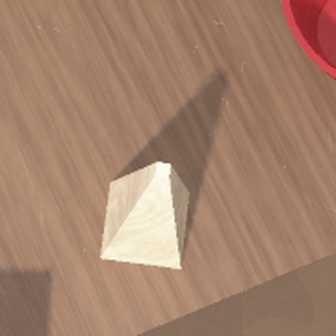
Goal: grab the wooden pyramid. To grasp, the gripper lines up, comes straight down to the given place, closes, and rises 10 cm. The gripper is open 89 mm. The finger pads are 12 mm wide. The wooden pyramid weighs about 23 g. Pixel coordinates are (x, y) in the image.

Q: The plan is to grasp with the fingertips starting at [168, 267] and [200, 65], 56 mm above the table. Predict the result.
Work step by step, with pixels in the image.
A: Way in: clear.
The fingers overlap it by 13 mm from their tips.
Width at the pads: 13 mm
Once gripped, the pads press on it about 15° from head-on.
Weight: about 23 g
Center of mass: [149, 211], 4 mm horizontally from the middle of where it's gripped
The pads can hold that.
Answer: It's held firmly, and lifts cleanly.
